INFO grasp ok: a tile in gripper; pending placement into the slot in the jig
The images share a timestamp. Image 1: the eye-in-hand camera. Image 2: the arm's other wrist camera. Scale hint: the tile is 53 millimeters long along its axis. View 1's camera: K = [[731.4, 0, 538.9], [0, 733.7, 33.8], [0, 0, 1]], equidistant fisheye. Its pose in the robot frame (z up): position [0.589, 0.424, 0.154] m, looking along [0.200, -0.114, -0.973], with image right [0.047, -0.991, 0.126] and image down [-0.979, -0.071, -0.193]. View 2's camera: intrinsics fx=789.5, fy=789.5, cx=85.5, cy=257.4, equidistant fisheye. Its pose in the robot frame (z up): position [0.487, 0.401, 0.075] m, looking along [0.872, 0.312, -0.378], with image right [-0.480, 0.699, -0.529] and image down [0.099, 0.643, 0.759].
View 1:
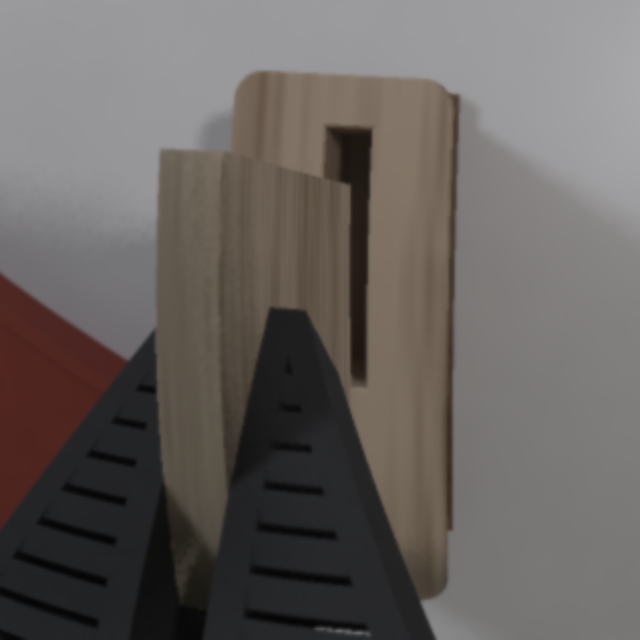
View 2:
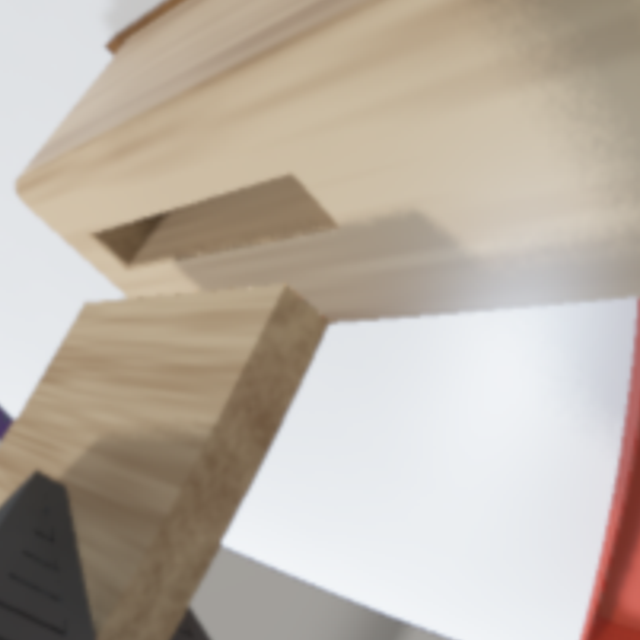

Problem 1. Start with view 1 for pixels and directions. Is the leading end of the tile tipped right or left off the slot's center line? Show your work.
Leading end at (329,325)
50 mm back along its center line: (204,390)
If it were straight, that would be at (249,426)
The difference has a component of 45.0 px left
At about 10.01 px/mm, that's 45.0 / 10.01 = 4.5 mm
Its tail end leans asin(4.5 / 50) = 5° that way, so its leading end points right
=> Right
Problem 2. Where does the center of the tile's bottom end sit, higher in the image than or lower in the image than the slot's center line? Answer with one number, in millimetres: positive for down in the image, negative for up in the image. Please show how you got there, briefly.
Leading end at (329,325), slot at (344,260)
Gap along the axis ≈ 13.9 mm
Pushed straight in, it lands at (341,310)
Its miss has a component of 50.5 px down in the image
Scale that way ≈ 5.51 px/mm
Offset = 50.5 / 5.51 = 9.2 mm
=> 9.2
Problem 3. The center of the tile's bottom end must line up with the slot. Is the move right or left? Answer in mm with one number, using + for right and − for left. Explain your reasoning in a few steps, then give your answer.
Leading end at (329,325), slot at (344,260)
Gap along the axis ≈ 13.9 mm
Pushed straight in, it lands at (341,310)
Its miss has a component of 3.4 px left
Scale that way ≈ 5.55 px/mm
Offset = 3.4 / 5.55 = 0.6 mm
=> 0.6
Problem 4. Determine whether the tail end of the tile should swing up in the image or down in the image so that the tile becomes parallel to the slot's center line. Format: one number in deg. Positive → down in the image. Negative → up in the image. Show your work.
Leading end at (329,325)
50 mm back along its center line: (204,390)
If it were straight, that would be at (249,426)
The difference has a component of 30.5 px up in the image
At about 9.8 px/mm, that's 30.5 / 9.8 = 3.1 mm
Its tail end leans asin(3.1 / 50) = 4° that way, so its leading end points down in the image
=> 4
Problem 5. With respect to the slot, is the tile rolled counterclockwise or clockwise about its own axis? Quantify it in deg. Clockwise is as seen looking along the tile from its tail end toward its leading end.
Counterclockwise, 2 degrees
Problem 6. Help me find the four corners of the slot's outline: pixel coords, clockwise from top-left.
(325,126), (372,129), (367,389), (320,385)
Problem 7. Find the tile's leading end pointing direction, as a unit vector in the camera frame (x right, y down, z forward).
[-0.04, 0.25, 0.97]
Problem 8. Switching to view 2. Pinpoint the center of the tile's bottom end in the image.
(185,309)
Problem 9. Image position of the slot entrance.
(193,231)
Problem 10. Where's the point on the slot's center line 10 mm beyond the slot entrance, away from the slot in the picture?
(157,288)
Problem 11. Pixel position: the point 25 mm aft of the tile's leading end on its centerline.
(82,494)
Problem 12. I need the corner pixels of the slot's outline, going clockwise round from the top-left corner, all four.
(90,235), (290,175), (336,225), (127,268)
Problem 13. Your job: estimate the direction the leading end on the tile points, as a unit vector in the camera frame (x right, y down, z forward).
[0.49, -0.82, 0.30]
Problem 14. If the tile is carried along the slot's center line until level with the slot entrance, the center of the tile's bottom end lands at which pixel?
(237,222)
